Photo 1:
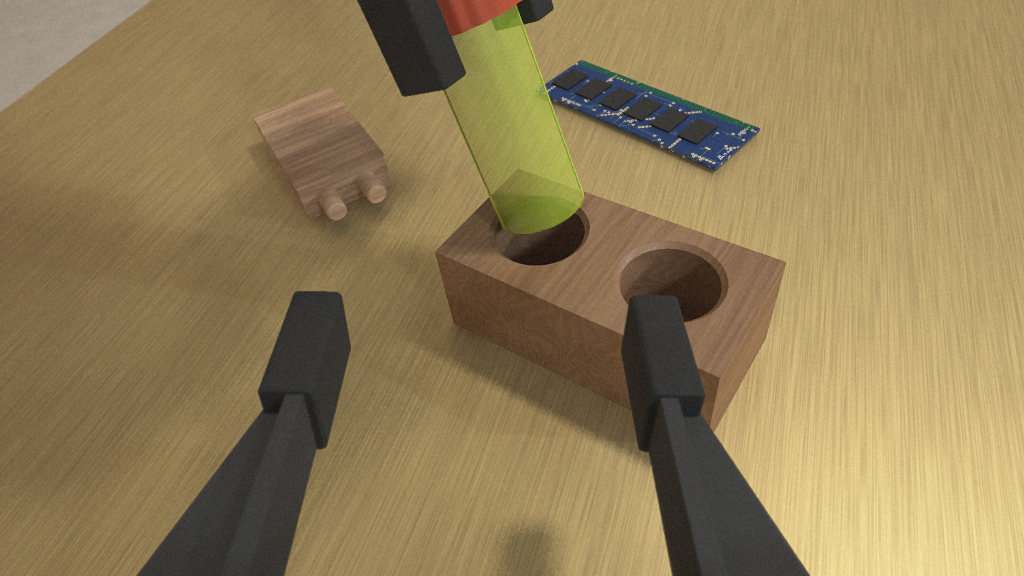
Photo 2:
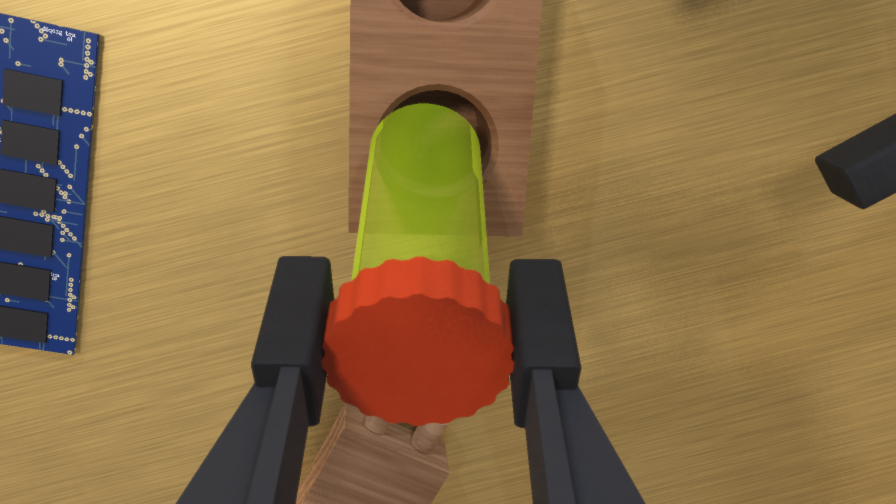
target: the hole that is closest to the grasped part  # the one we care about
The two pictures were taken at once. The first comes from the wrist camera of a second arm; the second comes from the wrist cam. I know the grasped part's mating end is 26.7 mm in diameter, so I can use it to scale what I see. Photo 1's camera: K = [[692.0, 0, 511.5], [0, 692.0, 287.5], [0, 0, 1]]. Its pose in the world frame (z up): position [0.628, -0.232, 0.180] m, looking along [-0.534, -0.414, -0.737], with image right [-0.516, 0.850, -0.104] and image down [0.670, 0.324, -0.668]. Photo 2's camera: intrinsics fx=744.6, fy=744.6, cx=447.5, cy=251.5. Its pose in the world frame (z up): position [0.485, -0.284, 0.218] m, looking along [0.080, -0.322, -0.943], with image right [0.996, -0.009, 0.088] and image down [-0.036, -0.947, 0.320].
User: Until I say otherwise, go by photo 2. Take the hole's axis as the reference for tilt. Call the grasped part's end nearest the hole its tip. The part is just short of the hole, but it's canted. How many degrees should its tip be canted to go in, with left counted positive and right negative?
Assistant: +4°

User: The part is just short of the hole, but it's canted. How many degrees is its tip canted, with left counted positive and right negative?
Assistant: -4°

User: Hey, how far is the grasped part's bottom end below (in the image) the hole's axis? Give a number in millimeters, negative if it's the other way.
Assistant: -0.3

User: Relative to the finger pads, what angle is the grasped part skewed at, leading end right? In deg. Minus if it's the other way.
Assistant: 0

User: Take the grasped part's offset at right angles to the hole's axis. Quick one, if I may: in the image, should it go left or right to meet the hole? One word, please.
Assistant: right

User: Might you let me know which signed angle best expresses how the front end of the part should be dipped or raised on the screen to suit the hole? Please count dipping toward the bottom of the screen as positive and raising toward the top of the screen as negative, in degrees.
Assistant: +21°
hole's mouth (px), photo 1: (538, 229)
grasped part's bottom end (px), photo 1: (543, 212)
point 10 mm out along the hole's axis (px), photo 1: (536, 204)
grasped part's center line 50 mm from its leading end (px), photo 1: (481, 55)
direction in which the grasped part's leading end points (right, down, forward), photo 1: [0.36, 0.79, 0.50]
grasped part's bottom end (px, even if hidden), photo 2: (425, 150)
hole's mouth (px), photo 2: (436, 148)
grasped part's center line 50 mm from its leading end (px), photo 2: (420, 289)
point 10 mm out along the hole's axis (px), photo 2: (439, 156)
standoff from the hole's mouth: 4.5 mm
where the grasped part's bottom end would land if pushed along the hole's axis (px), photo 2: (424, 147)
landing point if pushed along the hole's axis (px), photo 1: (544, 223)

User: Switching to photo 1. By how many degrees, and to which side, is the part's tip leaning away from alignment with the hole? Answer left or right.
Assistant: 15 degrees, right

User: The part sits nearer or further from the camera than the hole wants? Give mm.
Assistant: Further, 2.4 mm.

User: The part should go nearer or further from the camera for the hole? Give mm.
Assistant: Nearer, 2.4 mm.

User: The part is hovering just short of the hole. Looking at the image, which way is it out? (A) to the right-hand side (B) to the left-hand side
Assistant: A

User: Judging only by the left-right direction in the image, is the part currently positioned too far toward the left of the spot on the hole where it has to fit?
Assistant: No
